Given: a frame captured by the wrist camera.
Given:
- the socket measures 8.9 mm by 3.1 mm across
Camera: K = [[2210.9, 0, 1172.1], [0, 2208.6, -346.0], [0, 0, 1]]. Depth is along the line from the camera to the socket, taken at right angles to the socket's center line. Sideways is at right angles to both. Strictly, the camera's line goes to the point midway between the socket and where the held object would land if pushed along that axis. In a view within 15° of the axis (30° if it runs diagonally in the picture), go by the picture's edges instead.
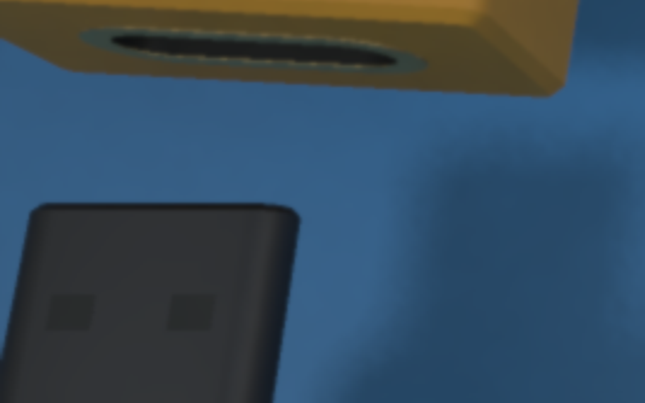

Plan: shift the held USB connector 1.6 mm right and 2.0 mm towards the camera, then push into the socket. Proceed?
No. Tilt the held USB connector's tail end 3° left, pivoting on its leading end. Then make that move, and guide it straight in.
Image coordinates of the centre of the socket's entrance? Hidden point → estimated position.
(255, 50)
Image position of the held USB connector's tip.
(167, 207)
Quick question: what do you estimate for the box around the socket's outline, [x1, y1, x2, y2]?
[111, 33, 398, 66]
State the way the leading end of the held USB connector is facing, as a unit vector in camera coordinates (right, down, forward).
[0.00, -0.92, 0.39]
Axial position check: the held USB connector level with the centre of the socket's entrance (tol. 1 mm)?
no
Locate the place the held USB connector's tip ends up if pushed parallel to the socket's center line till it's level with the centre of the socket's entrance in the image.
(201, 54)
